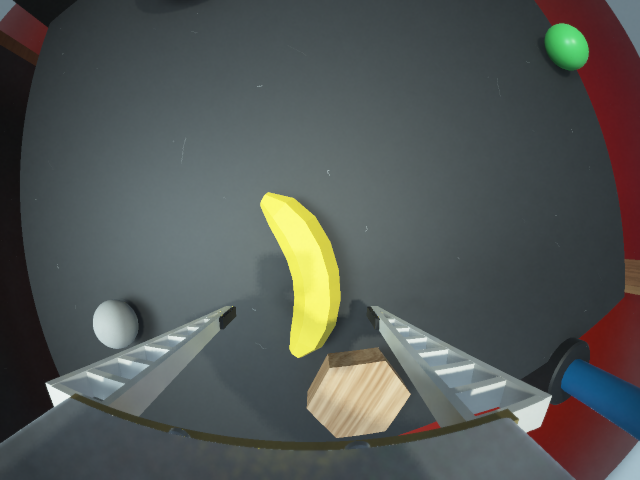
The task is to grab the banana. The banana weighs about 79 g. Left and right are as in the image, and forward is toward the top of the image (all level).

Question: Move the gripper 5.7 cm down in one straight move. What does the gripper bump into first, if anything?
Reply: The table
